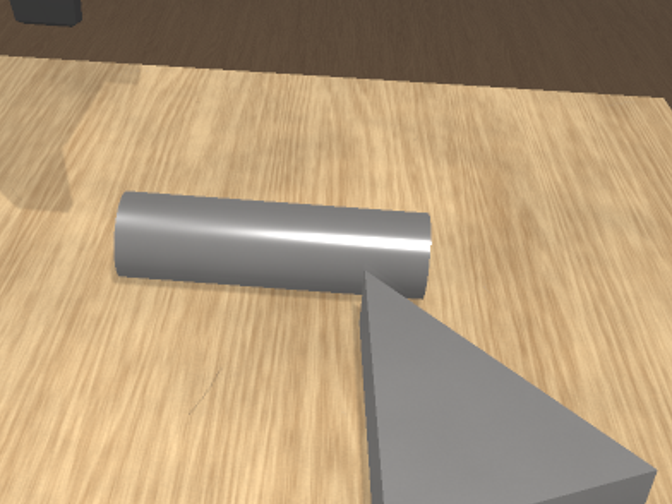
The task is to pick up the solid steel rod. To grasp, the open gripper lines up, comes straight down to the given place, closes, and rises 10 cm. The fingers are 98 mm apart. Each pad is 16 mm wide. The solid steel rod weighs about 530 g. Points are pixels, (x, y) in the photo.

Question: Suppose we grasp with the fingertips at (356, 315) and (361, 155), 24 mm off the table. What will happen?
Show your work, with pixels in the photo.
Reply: Way in: clear.
The fingers overlap it by 5 mm from their tips.
They meet a corner or a slope.
That's too steep for friction to hold.
Answer: It slips out of the fingers as they lift.
